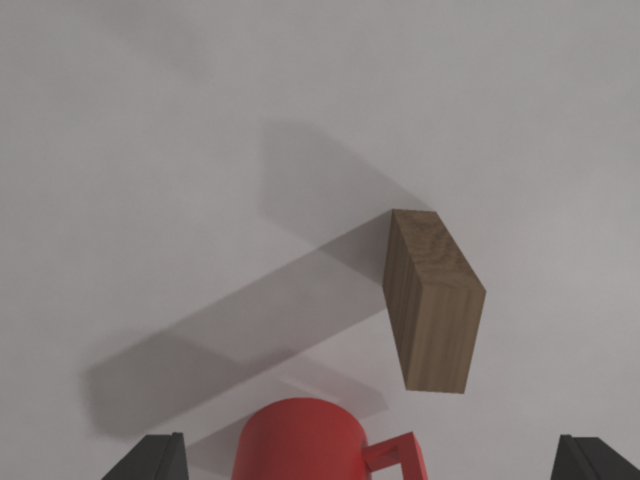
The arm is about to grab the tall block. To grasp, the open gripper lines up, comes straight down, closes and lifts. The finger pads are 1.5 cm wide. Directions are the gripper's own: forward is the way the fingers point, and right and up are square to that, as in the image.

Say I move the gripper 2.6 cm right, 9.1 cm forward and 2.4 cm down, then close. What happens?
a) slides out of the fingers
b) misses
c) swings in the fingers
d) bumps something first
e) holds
e
